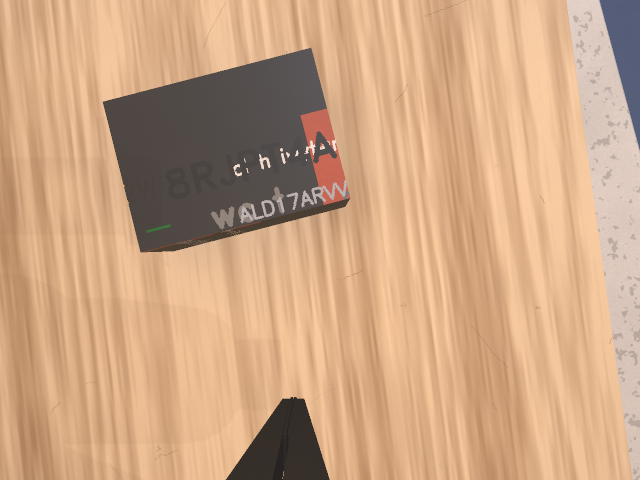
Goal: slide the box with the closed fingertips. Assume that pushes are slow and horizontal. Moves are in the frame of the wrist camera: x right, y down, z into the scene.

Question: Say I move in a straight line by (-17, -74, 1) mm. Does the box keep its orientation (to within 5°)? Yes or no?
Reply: Yes

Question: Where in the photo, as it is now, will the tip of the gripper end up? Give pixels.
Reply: (243, 190)

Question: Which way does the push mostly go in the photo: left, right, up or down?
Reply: up

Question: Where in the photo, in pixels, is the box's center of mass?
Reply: (235, 159)

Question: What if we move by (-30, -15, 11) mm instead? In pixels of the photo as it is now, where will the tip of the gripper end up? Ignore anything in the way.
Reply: (213, 357)
